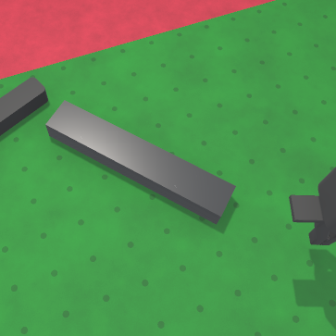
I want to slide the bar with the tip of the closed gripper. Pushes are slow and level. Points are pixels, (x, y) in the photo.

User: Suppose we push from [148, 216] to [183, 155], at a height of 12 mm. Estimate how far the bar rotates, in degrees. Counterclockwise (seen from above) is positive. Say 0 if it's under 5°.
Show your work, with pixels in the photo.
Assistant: In the photo, it goes mostly up.
The center of mass is at [136, 159].
The push's line passes right of the center of mass.
Pushing up, right of the center of mass, turns it counterclockwise.
Answer: 27
